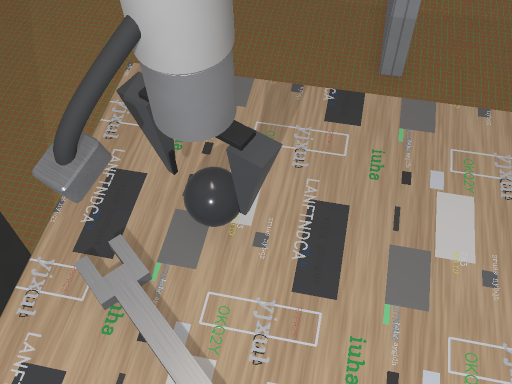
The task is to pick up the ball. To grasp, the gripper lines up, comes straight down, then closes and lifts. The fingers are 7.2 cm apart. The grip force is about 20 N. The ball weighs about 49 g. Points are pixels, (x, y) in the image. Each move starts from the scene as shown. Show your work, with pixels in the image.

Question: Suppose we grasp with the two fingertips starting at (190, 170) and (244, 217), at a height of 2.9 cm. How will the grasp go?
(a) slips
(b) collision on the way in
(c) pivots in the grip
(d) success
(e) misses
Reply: Way in: clear.
The fingers overlap it by 2.4 cm from their tips.
Width at the pads: 5.2 cm
Once gripped, the pads press on it about 10° from head-on.
Weight: about 49 g
Center of mass: (213, 196), 0.3 cm horizontally from the middle of where it's gripped
The pads can hold that.
Answer: d

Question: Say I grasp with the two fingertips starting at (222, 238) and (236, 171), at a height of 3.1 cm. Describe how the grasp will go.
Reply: Way in: clear.
The fingers overlap it by 1.9 cm from their tips.
They meet a corner or a slope.
That's too steep for friction to hold.
Answer: It slips out as the fingers close.

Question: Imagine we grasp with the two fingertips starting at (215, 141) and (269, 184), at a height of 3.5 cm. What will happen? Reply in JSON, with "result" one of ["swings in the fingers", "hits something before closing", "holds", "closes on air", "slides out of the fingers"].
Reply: Way in: clear.
Between the pads: nothing. They close 1.2 cm to the side of it.
Answer: {"result": "closes on air"}

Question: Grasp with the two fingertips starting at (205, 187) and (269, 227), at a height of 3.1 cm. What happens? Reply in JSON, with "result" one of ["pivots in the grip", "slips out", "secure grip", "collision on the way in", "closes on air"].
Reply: Way in: a finger hits the ball at (200, 174).
Answer: {"result": "collision on the way in"}

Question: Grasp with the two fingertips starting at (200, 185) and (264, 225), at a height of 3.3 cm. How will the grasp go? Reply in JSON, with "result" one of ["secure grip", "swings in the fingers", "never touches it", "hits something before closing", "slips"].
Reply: Way in: a finger hits the ball at (197, 174).
Answer: {"result": "hits something before closing"}

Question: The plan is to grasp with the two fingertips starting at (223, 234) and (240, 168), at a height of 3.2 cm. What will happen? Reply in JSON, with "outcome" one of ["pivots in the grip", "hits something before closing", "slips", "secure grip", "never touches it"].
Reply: Way in: clear.
The fingers overlap it by 1.7 cm from their tips.
They meet a corner or a slope.
That's too steep for friction to hold.
Answer: {"outcome": "slips"}
